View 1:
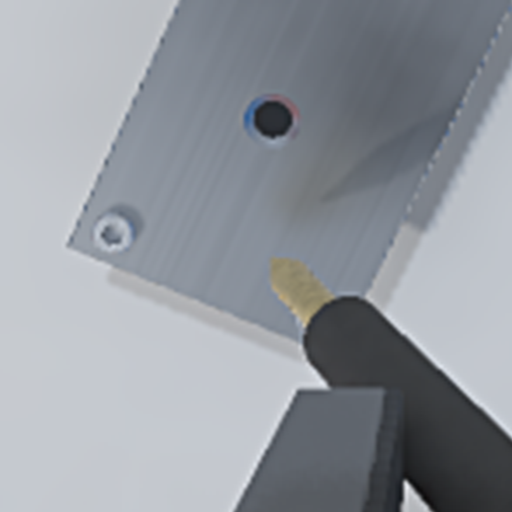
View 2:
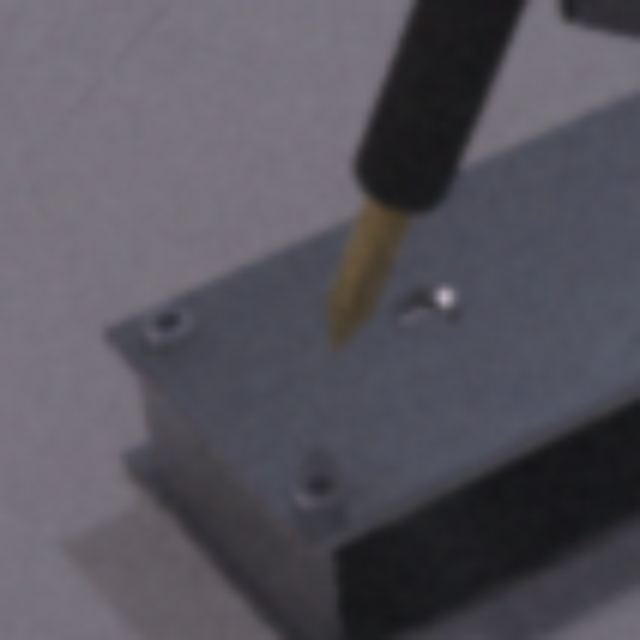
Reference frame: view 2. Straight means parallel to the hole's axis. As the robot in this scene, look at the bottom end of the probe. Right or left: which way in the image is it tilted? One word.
left
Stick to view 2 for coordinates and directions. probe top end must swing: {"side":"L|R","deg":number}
{"side":"L","deg":17}
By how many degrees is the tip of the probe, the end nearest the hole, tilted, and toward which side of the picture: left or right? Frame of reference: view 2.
17° to the left
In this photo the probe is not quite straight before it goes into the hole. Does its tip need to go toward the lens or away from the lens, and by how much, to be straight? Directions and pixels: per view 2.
Toward the lens, 12°
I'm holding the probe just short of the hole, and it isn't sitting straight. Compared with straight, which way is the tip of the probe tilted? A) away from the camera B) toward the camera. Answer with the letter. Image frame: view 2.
A
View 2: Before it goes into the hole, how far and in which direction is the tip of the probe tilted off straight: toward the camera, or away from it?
12° away from the camera
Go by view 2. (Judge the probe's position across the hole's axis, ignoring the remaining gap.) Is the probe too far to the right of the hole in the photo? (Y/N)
N
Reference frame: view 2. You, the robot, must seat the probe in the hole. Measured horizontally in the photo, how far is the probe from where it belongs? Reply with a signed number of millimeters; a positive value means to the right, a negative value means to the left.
-10 mm
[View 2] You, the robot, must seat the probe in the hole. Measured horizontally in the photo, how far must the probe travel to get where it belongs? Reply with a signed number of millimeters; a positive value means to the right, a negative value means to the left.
+10 mm
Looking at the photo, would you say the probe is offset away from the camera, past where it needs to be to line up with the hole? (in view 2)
No
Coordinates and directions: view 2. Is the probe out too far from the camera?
No
